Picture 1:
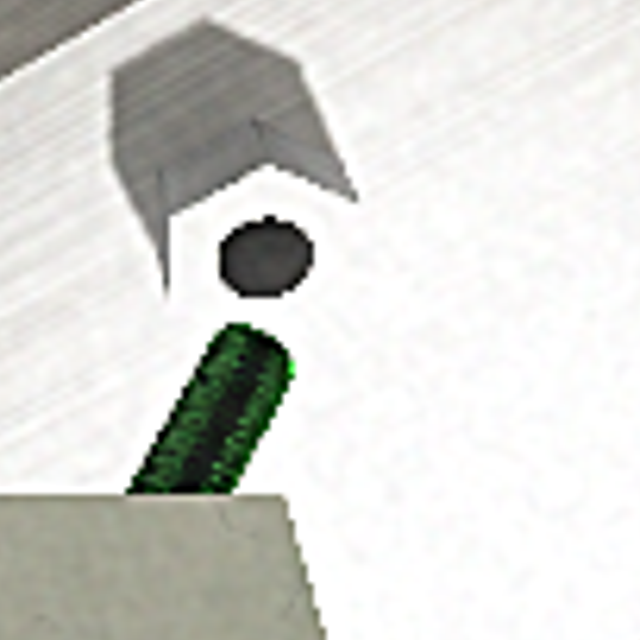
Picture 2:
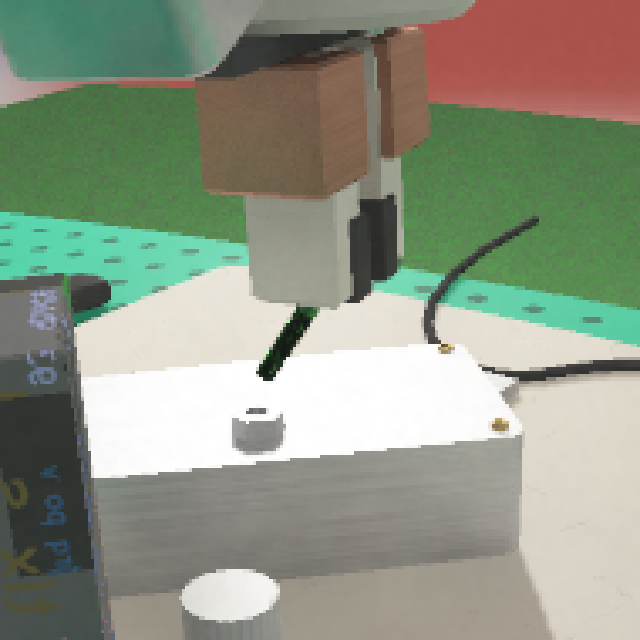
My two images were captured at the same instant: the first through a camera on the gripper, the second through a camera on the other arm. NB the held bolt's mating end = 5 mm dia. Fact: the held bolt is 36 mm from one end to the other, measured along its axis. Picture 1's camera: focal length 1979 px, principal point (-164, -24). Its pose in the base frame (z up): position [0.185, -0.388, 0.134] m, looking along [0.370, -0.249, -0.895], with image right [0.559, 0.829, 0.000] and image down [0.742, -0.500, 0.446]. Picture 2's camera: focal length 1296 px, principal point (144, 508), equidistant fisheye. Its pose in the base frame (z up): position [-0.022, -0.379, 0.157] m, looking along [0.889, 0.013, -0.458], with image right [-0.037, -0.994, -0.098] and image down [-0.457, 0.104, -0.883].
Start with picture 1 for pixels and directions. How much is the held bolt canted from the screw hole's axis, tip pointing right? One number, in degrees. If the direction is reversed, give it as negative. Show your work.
Tip at (255, 354)
10 mm back along its center line: (181, 488)
If it were straight, that would be at (292, 476)
The difference has a component of 110.5 px left
At about 19.68 px/mm, that's 110.5 / 19.68 = 5.6 mm
Its tail end leans asin(5.6 / 10) = 34° that way, so its tip points right
Final answer: 34

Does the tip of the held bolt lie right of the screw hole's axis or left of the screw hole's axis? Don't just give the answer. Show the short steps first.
Tip at (255, 354), screw hole at (265, 259)
Gap along the axis ≈ 9.0 mm
Pushed straight in, it lands at (226, 259)
Its miss has a component of 37.0 px left
Scale that way ≈ 17.13 px/mm
Offset = 37.0 / 17.13 = 2.2 mm
Final answer: left

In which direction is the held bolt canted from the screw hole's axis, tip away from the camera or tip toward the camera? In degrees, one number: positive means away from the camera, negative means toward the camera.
-3
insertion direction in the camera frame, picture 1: [0.00, -0.45, 0.89]
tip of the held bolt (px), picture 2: (263, 376)
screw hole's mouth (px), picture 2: (257, 411)
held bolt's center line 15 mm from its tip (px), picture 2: (297, 324)
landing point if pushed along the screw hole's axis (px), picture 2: (266, 412)
